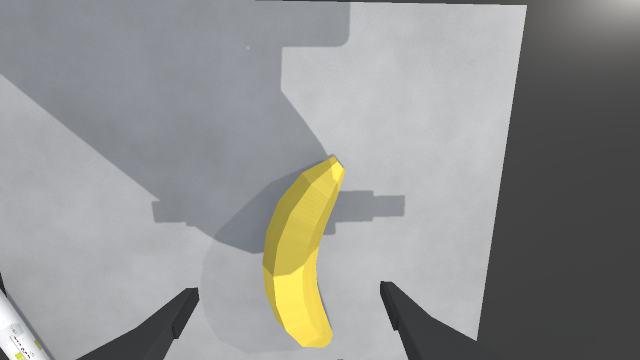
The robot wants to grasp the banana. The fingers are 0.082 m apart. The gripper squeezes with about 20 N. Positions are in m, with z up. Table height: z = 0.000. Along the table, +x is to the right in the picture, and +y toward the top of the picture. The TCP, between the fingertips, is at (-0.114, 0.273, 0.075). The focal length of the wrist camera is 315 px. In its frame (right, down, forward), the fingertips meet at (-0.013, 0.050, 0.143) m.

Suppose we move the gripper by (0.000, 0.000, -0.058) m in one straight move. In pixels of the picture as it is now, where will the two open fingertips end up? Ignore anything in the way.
(229, 238) and (359, 235)

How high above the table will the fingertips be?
0.017 m

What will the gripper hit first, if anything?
Nothing
